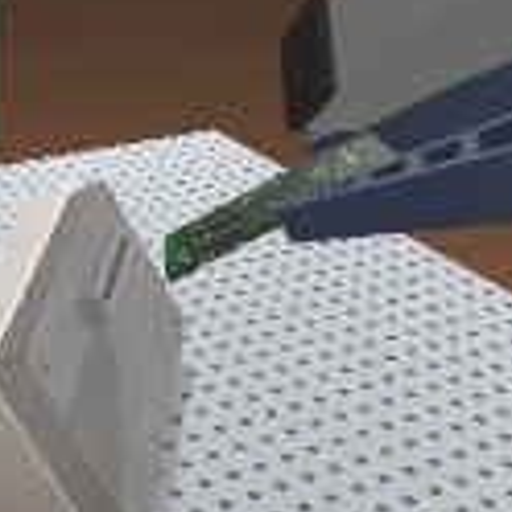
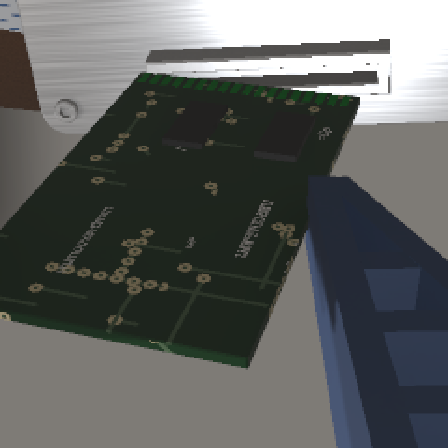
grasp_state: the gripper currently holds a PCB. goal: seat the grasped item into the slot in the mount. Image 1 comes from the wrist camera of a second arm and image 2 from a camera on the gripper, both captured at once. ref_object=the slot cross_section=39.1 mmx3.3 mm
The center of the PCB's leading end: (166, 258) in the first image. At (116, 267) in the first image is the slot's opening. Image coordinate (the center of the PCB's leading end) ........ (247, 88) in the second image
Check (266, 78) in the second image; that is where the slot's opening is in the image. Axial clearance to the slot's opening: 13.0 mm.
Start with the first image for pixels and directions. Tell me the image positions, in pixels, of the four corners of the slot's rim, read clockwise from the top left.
(123, 231), (129, 241), (108, 307), (102, 296)
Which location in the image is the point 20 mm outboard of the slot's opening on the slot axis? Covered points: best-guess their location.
(182, 240)
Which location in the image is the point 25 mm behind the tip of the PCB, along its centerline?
(249, 214)
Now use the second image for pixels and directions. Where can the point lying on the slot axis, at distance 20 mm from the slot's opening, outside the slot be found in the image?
(255, 126)
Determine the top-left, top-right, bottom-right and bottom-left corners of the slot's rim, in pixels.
(158, 74), (377, 65), (377, 83), (161, 91)
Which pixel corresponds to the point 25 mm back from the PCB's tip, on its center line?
(198, 162)
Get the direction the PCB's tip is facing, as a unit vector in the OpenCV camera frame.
[0.30, -0.61, 0.73]
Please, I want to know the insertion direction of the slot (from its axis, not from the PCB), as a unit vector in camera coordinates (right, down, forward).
[0.13, -0.59, 0.80]
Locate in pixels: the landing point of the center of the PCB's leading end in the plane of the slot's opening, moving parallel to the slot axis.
(255, 59)
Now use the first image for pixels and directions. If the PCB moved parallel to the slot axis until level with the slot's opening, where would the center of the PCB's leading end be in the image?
(124, 275)
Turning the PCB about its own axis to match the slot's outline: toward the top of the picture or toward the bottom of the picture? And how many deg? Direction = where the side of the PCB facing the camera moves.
5° down
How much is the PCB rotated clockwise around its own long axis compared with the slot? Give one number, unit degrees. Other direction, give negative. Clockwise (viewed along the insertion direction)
5
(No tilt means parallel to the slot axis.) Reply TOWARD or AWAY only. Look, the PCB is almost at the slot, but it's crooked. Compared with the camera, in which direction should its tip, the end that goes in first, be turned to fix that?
AWAY
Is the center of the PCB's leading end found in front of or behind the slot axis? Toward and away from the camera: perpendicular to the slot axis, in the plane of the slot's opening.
Behind
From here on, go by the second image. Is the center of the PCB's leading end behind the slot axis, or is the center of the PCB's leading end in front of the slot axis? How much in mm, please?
3.0 mm in front
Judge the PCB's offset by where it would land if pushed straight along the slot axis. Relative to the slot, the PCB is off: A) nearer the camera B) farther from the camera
A
